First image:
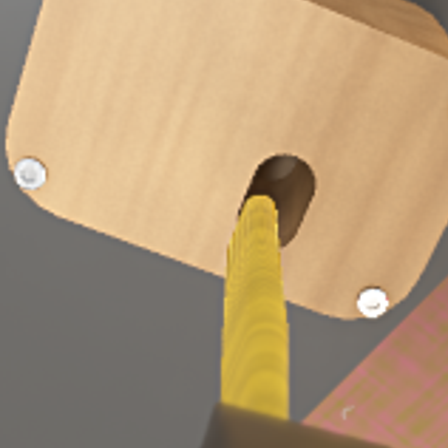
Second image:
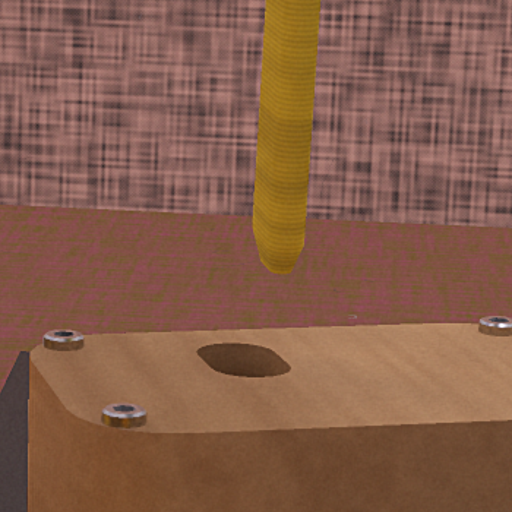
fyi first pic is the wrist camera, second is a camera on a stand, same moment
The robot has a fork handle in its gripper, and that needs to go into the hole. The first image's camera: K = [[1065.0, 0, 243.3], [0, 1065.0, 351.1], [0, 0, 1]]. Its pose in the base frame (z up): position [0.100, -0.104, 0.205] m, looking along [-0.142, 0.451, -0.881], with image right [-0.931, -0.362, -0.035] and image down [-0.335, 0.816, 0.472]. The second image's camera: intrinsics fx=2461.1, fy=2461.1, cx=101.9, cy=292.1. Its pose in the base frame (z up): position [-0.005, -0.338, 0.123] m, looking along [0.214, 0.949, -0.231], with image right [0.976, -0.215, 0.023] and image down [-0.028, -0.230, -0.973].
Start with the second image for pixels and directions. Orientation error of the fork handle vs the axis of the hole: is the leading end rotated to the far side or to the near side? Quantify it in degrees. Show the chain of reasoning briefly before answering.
If it were straight, the fork handle would be seen about 77° from end-on
It's seen about 72° from end-on
Its rear end leans 77 - 72 = 5° to the near side, so its leading end points to the far side
Answer: far side, 5 deg

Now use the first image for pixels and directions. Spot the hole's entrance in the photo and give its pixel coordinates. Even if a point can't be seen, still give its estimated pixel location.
(275, 203)

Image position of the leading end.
(251, 223)

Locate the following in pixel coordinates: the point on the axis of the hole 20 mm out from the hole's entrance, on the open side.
(274, 252)

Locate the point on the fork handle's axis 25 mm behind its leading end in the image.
(252, 279)

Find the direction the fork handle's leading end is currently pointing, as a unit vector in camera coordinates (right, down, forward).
[0.00, -0.40, 0.92]

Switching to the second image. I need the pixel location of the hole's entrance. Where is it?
(243, 359)

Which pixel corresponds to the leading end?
(275, 265)

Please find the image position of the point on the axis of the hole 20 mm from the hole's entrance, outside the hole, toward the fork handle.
(249, 204)

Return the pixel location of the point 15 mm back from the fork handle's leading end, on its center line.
(283, 150)

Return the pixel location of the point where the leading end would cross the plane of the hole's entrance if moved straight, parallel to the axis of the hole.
(272, 358)

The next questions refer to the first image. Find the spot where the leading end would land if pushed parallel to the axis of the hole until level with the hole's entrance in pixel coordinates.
(253, 195)
